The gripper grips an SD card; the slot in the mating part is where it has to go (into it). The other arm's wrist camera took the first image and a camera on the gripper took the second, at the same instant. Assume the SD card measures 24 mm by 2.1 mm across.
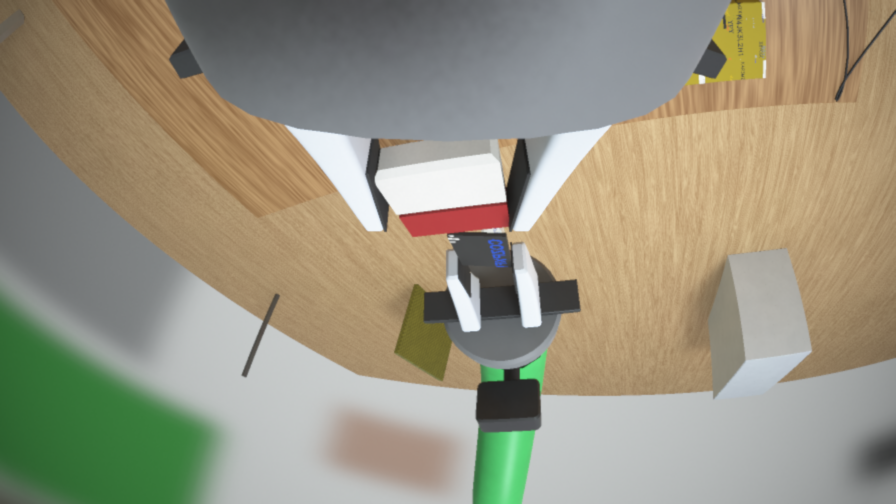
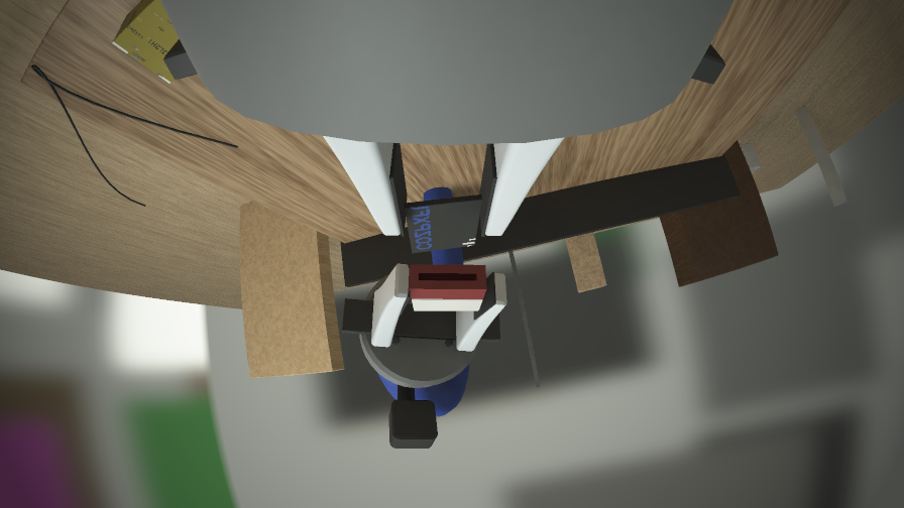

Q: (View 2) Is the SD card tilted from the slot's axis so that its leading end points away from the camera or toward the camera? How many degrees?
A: 0 deg
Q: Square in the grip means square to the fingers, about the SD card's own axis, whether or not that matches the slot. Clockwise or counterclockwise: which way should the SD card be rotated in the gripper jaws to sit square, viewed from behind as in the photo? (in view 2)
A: Clockwise
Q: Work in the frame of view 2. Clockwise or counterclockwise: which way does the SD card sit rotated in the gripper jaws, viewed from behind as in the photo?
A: Counterclockwise
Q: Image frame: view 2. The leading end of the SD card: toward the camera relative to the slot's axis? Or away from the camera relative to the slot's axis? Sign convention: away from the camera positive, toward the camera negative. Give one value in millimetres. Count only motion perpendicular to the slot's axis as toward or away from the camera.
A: 3.8
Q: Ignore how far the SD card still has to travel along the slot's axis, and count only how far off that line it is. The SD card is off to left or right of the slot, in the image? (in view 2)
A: Left
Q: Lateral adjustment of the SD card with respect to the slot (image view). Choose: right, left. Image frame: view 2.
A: Right
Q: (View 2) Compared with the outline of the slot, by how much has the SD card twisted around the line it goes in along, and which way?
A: Anticlockwise, 8°.
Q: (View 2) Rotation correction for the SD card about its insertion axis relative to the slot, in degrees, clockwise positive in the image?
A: +8
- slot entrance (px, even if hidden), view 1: [460, 217]
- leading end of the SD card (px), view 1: [476, 234]
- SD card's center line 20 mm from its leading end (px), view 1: [483, 254]
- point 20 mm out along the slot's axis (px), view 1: [470, 242]
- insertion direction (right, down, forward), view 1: [-0.23, -0.41, -0.89]
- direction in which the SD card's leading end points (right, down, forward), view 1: [-0.23, -0.41, -0.88]
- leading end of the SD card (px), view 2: [443, 247]
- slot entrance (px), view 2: [447, 276]
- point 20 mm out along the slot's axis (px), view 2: [449, 257]
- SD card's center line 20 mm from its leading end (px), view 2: [443, 220]
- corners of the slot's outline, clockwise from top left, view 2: [418, 272], [476, 273], [477, 280], [418, 280]
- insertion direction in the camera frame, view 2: [-0.03, 0.42, 0.90]
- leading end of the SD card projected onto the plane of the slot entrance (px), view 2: [442, 268]
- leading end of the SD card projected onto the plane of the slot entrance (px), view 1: [466, 206]
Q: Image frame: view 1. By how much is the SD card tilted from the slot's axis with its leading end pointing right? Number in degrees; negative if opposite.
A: 0
